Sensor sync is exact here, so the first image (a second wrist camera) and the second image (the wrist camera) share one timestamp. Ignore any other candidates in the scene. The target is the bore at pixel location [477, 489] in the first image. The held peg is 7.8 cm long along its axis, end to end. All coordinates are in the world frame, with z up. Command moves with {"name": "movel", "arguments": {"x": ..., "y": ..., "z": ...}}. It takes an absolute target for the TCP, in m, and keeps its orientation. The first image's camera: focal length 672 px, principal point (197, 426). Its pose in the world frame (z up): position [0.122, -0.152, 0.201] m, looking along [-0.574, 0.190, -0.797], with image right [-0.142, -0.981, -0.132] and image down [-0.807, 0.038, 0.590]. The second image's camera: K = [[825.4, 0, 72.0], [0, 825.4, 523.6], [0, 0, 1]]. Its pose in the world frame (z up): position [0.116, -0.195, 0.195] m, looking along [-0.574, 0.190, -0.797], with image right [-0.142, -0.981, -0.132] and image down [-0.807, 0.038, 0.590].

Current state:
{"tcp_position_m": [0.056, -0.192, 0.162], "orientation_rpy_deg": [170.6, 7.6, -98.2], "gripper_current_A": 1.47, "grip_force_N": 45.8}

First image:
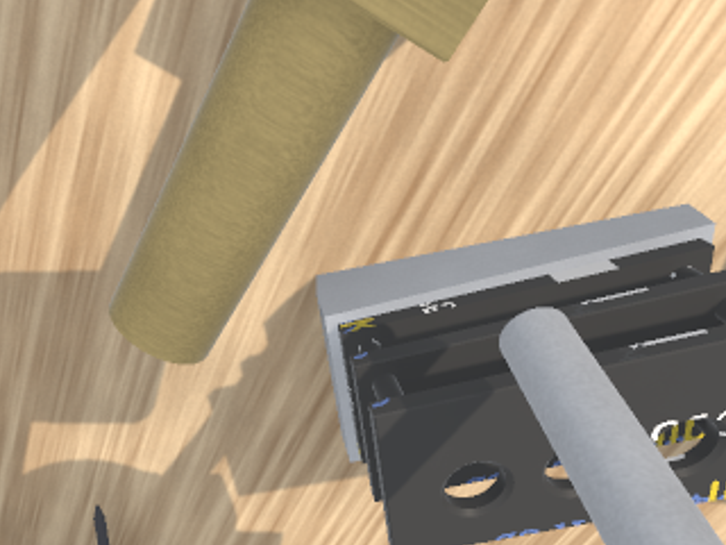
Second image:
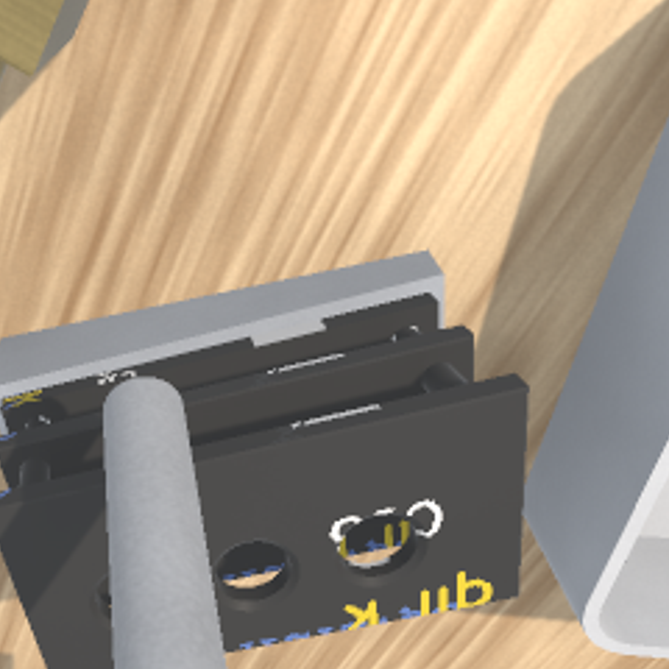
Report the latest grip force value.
45.8 N

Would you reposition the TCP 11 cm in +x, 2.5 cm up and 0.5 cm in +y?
{"name": "movel", "arguments": {"x": 0.166, "y": -0.187, "z": 0.187}}
